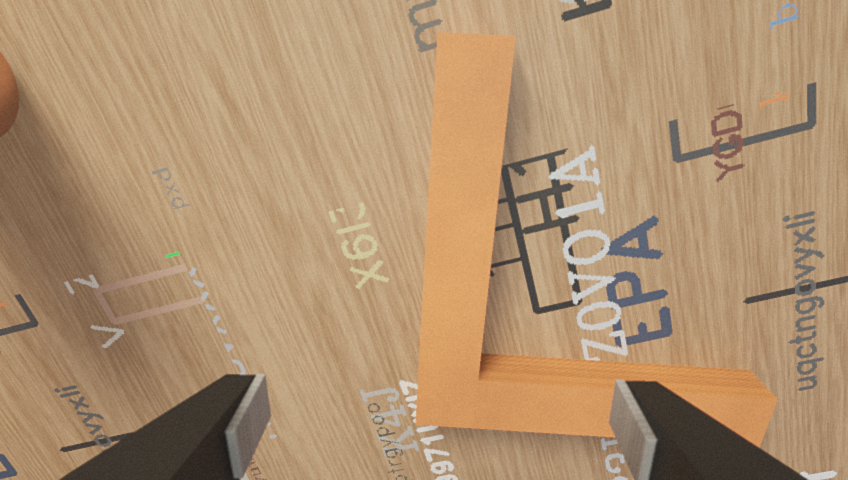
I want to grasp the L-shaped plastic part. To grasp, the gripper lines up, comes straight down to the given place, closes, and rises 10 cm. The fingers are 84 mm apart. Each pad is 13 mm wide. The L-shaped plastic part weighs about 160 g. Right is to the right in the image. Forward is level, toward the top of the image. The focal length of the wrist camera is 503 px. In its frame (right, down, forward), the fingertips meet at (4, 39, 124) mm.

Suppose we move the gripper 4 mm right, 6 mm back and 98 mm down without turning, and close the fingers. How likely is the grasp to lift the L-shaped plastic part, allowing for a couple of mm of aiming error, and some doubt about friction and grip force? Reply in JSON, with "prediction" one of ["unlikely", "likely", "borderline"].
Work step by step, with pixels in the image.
Open fingertips: (351, 260) and (546, 262)
Their height above the table: 10 mm
Way in: clear.
The fingers overlap it by 11 mm from their tips.
Width at the pads: 26 mm
Once gripped, the pads press on it head-on.
Weight: about 160 g
Center of mass: (530, 319), 44 mm horizontally from the middle of where it's gripped
The pads can hold that.
Answer: {"prediction": "likely"}
